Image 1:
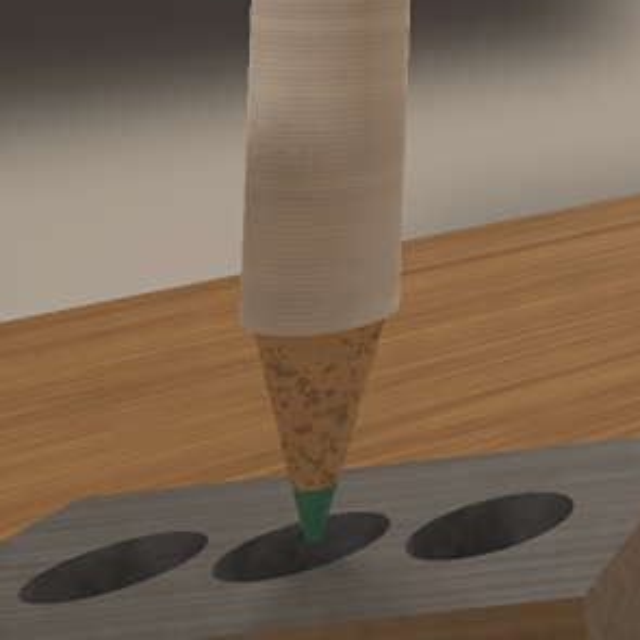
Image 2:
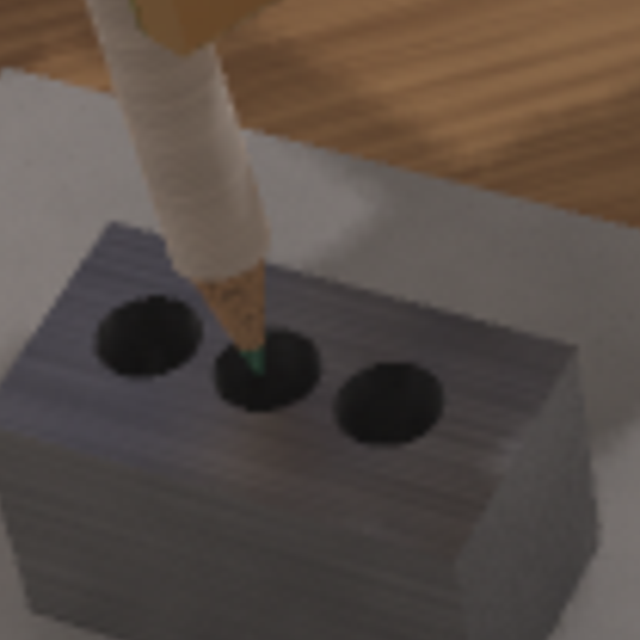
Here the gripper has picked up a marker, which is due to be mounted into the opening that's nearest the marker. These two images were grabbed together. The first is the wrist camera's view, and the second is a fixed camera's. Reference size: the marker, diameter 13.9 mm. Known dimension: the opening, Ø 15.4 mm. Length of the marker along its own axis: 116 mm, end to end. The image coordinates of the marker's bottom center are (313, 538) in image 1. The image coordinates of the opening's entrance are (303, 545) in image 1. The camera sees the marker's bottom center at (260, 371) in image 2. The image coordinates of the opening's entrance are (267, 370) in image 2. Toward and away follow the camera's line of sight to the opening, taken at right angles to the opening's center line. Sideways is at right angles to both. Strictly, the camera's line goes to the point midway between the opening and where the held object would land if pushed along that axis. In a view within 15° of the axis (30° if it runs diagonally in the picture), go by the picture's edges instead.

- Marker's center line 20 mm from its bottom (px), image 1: (320, 335)
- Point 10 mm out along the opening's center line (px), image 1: (296, 440)
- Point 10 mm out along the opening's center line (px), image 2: (257, 321)
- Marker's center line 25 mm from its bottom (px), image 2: (216, 232)
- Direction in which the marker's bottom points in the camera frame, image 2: [0.21, 0.74, 0.64]
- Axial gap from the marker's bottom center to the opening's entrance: 0.3 mm
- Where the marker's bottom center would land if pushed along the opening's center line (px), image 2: (261, 372)
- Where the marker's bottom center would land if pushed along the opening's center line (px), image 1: (313, 541)
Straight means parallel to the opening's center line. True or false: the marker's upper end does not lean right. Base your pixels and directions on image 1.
false
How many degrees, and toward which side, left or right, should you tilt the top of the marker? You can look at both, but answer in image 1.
5 degrees, left
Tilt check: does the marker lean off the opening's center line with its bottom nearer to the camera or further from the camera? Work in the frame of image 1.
Further
